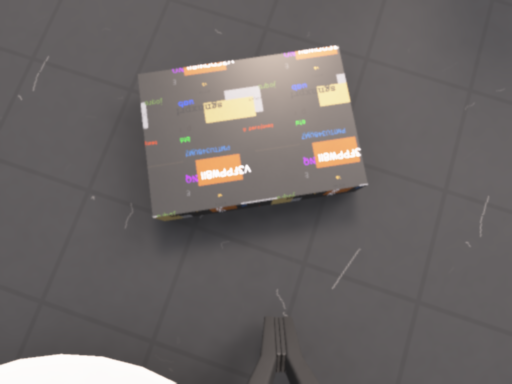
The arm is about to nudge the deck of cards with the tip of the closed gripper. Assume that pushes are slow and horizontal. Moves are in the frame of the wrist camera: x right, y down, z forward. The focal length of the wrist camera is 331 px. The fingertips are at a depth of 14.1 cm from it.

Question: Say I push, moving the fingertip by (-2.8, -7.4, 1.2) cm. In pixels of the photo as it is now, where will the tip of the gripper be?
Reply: (216, 154)

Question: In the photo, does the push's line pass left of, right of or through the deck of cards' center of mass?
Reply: Left of it

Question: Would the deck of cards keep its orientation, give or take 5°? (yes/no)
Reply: no
